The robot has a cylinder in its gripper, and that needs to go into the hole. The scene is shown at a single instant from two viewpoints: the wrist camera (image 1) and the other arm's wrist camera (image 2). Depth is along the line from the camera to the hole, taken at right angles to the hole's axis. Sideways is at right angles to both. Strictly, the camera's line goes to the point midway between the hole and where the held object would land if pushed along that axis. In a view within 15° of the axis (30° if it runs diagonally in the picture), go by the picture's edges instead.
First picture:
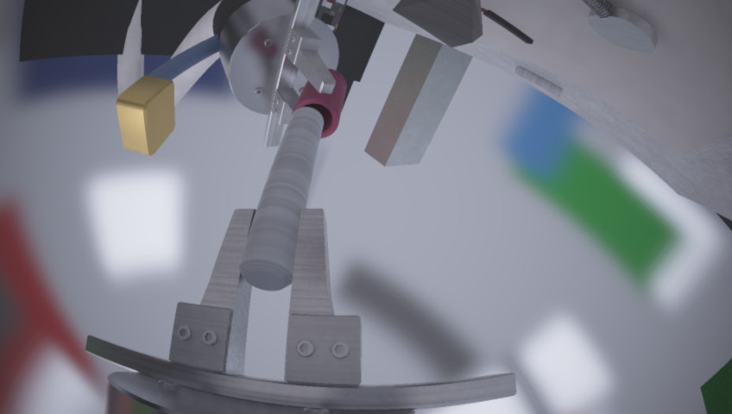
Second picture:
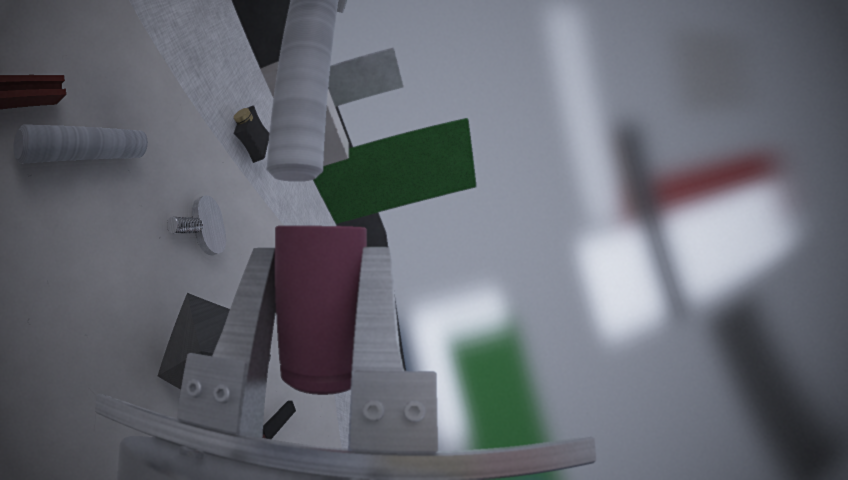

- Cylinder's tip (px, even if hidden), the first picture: (307, 119)
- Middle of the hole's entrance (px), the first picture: (314, 119)
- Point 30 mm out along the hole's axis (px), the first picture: (302, 156)
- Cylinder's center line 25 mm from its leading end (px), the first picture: (297, 151)
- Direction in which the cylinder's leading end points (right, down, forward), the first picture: [0.00, -0.73, 0.69]
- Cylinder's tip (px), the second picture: (294, 177)
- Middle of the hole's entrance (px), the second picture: (320, 226)
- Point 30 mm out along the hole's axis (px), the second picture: (326, 117)
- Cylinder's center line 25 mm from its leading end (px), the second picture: (301, 90)
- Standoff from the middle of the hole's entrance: 12.7 mm
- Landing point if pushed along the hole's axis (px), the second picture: (292, 226)
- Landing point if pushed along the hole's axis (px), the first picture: (312, 106)
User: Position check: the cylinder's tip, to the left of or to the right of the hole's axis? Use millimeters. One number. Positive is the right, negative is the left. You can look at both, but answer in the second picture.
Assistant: -7.6
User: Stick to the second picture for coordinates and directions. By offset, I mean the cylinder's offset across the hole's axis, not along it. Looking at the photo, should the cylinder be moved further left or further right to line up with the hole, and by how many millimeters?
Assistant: Further right, 7.6 mm
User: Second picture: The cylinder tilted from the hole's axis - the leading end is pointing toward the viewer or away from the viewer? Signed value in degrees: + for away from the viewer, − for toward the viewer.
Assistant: -2
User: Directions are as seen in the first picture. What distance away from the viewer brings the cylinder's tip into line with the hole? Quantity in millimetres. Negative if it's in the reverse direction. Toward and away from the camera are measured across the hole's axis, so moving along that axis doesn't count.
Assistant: 6.8
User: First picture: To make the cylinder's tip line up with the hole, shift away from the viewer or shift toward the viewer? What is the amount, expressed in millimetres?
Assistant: Away, 6.8 mm
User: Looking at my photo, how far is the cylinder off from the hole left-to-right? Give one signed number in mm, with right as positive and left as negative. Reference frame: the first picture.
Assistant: -3.3 mm
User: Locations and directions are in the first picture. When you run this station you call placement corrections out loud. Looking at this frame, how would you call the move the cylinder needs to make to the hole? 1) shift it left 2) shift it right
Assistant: 2
